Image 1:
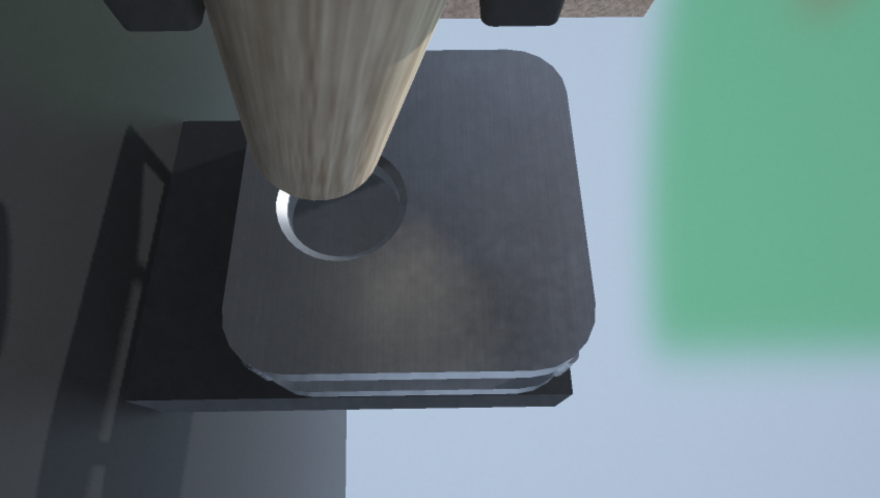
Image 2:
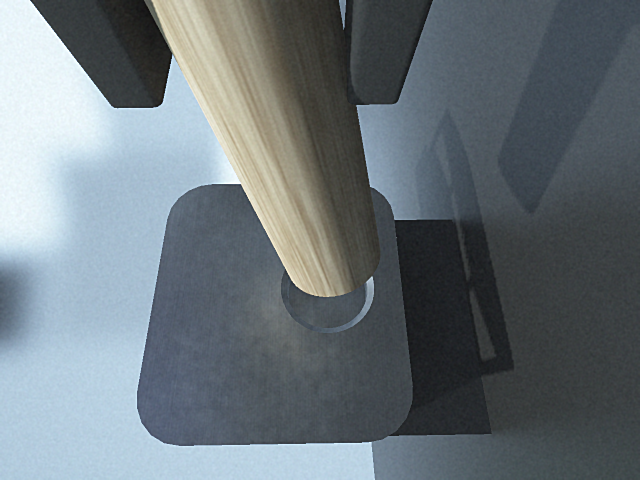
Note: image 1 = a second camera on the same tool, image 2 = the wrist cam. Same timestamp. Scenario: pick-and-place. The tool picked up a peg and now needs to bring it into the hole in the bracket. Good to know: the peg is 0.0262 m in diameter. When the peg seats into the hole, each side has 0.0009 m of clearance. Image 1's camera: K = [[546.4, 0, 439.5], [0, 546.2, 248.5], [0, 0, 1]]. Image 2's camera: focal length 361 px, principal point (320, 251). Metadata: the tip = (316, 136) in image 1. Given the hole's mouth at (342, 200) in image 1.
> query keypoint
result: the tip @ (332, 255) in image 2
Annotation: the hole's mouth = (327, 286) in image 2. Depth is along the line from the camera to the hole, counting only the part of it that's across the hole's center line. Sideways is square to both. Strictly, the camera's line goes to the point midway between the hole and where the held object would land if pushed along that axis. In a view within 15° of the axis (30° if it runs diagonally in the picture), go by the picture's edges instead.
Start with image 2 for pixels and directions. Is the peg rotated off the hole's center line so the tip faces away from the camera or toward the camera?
Toward

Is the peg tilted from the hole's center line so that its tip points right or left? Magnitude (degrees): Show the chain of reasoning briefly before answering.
Tip at (332, 255)
50 mm back along its center line: (272, 78)
If it were straight, that would be at (344, 123)
The difference has a component of 79.9 px left
At about 6.28 px/mm, that's 79.9 / 6.28 = 12.7 mm
Its tail end leans asin(12.7 / 50) = 15° that way, so its tip points right
=> Right, 15°
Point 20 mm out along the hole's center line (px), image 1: (326, 155)
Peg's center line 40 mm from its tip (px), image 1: (322, 32)
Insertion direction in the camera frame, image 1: [0.00, 0.40, 0.92]
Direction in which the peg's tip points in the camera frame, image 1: [-0.24, 0.14, 0.96]
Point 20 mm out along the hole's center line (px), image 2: (329, 264)
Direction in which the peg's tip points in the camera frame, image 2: [0.23, 0.61, 0.76]
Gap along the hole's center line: 26.6 mm
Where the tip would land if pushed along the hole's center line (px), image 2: (329, 286)
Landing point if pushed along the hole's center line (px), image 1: (338, 200)
